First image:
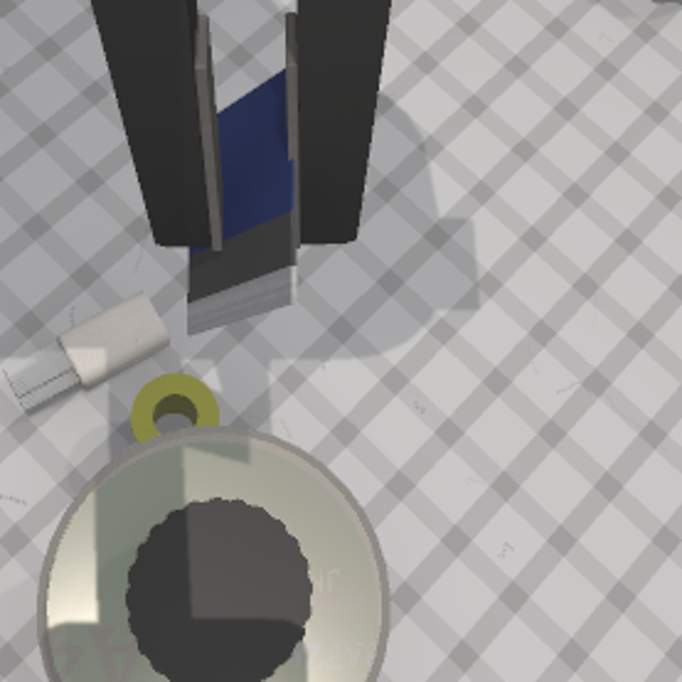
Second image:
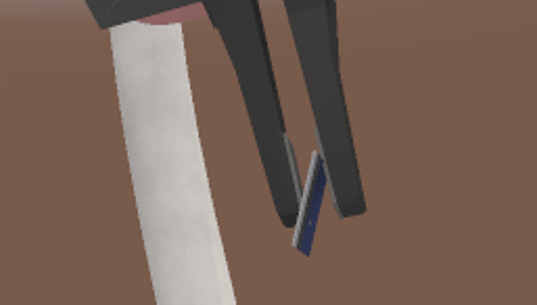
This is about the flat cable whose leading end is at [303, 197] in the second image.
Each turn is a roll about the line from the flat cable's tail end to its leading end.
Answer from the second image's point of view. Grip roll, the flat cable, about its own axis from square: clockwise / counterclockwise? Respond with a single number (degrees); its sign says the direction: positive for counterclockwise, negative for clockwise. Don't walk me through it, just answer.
-28
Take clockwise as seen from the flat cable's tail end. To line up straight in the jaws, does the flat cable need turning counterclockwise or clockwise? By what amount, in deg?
28 deg clockwise
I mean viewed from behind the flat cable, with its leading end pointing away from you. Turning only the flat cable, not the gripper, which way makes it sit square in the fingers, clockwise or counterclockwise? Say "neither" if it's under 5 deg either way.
Clockwise
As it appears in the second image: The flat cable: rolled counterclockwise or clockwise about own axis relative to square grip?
Clockwise
